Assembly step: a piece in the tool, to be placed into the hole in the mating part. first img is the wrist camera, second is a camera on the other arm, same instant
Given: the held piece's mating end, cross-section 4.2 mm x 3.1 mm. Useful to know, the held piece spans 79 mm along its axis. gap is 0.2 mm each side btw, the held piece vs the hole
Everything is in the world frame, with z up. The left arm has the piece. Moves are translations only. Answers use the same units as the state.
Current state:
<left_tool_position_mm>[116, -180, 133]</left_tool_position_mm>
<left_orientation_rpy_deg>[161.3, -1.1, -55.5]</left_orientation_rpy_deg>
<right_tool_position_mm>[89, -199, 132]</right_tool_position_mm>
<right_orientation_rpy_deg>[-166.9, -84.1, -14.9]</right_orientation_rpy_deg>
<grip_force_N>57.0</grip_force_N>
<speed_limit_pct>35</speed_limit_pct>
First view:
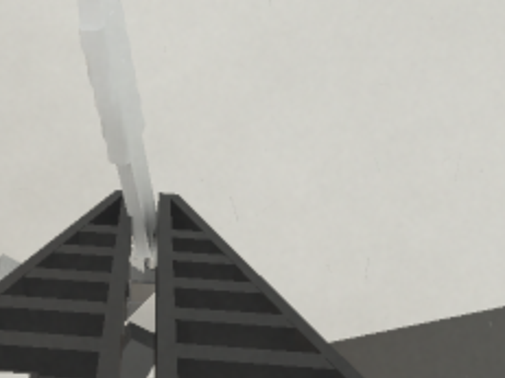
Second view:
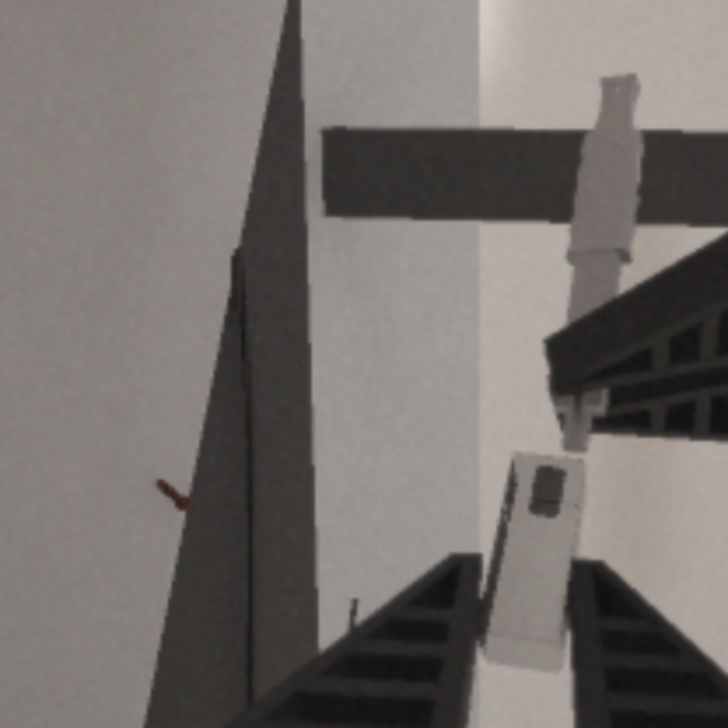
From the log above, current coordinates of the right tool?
[89, -199, 132]
